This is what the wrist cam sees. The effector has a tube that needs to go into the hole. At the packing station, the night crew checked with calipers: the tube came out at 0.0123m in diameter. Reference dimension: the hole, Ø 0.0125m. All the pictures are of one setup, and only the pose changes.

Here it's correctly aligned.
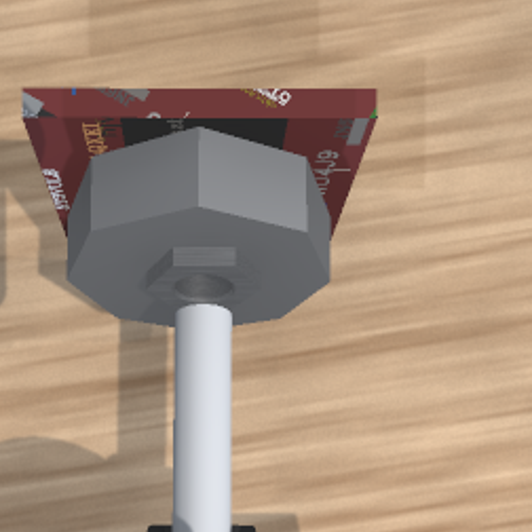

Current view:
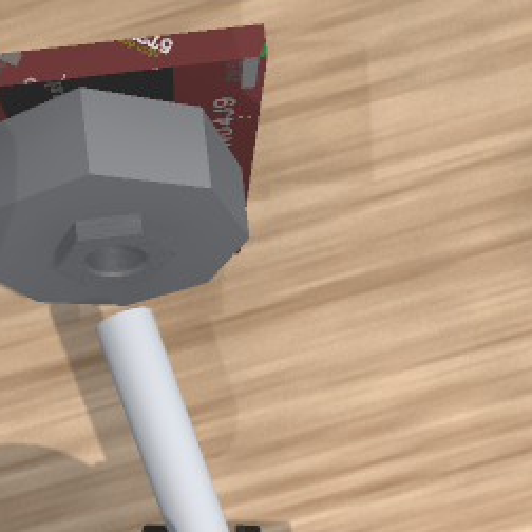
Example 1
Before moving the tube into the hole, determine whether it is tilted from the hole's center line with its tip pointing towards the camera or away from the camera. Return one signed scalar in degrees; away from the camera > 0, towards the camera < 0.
-3.9
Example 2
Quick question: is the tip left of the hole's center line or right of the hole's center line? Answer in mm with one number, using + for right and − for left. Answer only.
0
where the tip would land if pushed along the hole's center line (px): [117, 265]

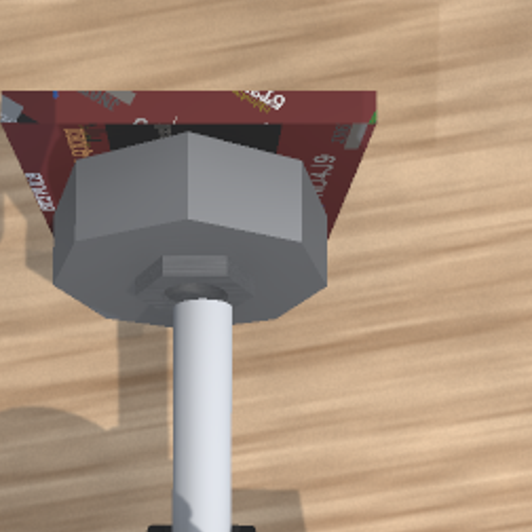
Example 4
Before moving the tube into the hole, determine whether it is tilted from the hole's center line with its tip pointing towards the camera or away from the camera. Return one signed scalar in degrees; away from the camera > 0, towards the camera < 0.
-2.7
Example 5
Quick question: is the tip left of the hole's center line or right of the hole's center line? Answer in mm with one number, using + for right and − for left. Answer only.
2
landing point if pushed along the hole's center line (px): [203, 296]

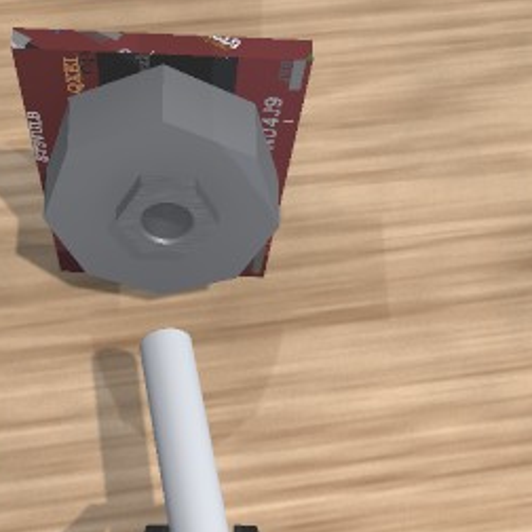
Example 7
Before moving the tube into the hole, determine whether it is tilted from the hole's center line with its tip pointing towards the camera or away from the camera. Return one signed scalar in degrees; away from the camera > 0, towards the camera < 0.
5.2
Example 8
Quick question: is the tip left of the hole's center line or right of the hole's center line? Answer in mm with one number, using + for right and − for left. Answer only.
0
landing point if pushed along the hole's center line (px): [167, 233]

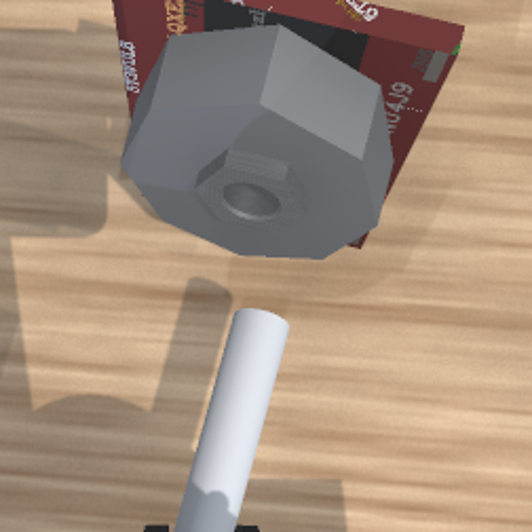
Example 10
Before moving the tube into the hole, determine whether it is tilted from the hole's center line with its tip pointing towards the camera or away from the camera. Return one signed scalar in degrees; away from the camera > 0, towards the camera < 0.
0.7
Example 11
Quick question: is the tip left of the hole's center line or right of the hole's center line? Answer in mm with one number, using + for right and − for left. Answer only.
9
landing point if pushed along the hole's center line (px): [289, 212]

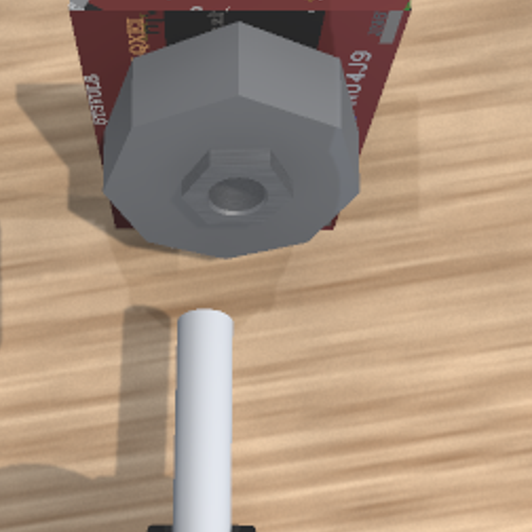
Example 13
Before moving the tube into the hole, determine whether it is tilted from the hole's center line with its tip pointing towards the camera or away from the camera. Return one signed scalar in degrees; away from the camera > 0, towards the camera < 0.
2.7
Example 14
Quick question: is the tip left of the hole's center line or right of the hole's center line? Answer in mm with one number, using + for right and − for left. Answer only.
-7
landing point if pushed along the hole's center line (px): [206, 203]

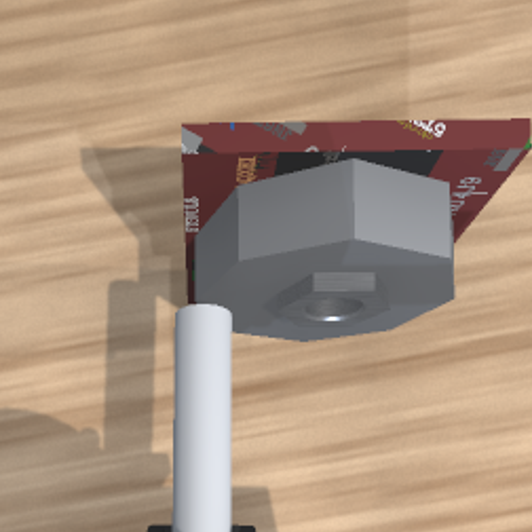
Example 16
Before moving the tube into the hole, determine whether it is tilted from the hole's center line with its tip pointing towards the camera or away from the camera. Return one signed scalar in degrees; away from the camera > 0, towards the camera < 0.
2.6
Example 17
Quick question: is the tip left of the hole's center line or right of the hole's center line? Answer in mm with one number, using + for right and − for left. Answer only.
-28
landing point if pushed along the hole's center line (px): [203, 305]

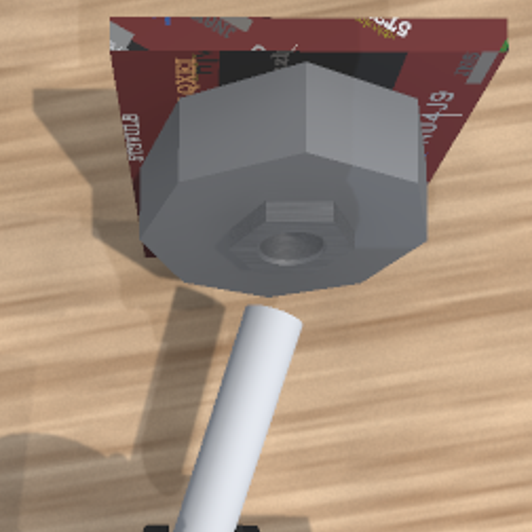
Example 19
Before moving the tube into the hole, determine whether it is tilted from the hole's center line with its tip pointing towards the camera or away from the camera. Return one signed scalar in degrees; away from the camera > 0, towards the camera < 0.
-4.9
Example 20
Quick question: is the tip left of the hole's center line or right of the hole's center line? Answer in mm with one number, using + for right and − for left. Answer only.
-3
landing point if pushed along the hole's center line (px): [274, 260]
